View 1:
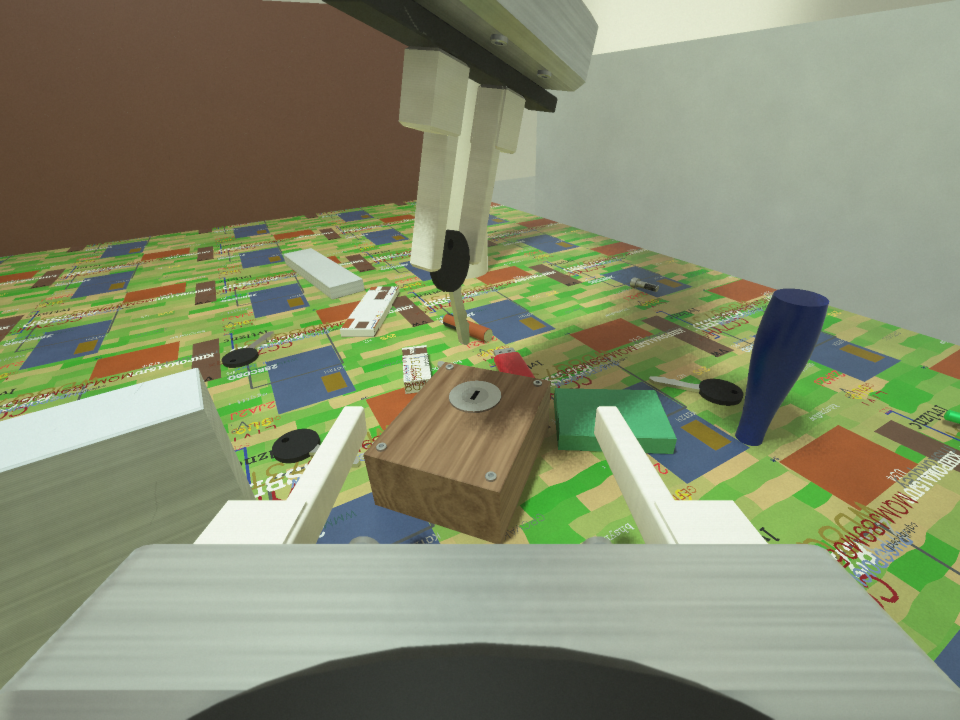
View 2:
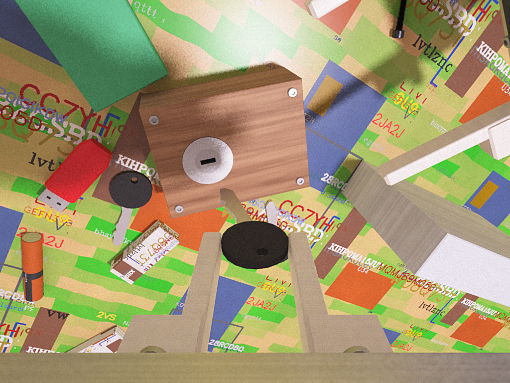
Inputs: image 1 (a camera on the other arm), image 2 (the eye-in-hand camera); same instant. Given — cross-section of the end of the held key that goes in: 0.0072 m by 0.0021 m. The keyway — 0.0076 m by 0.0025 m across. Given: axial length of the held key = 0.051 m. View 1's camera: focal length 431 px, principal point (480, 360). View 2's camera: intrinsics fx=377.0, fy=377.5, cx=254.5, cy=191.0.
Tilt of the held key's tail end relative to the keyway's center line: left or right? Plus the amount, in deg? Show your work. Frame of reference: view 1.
Tip at (466, 343)
30 mm back along its center line: (454, 283)
If it were straight, that would be at (462, 279)
The difference has a component of 7.7 px left
At about 2.47 px/mm, that's 7.7 / 2.47 = 3.1 mm
Its tail end leans asin(3.1 / 30) = 6° that way, so its tip points right
Final answer: 6° left
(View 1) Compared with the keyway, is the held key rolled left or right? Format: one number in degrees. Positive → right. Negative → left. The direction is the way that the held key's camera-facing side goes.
-9
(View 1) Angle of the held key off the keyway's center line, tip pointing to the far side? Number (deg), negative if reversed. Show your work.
If it were straight, the held key would be seen about 61° from end-on
It's seen about 55° from end-on
Its tail end leans 61 - 55 = 6° to the near side, so its tip points to the far side
Final answer: 6
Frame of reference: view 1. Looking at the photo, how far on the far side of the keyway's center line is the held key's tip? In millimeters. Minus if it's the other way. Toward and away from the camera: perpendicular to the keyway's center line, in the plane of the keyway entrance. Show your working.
View 1: tip at (466, 343), keyway at (475, 395)
View 2: tip at (222, 190), keyway at (208, 161)
Let g be the gap along the axis, d the offset away from view 1's camera, and s the offset to the right in view 1
s ≈ -2.7 mm
In view 1 it looks 23.0 mm out along the axis: 0.81 g + 0.58 d = 23.0
In view 2 it looks 2.8 mm across the axis (right is positive): -0.93 d - 0.38 s = 2.8
Solving: g = 29.8 mm, d = -1.9 mm
Final answer: -1.9
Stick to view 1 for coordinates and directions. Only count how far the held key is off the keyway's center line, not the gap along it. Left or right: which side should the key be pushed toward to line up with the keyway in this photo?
right
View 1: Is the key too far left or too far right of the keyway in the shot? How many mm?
Left, 2.7 mm
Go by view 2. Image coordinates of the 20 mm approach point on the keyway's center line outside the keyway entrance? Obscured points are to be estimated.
(212, 178)
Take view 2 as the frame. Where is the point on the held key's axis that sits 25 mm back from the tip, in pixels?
(241, 221)
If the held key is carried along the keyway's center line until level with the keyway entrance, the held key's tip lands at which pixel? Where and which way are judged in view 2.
(214, 163)
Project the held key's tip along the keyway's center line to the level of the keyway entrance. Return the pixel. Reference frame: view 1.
(469, 397)
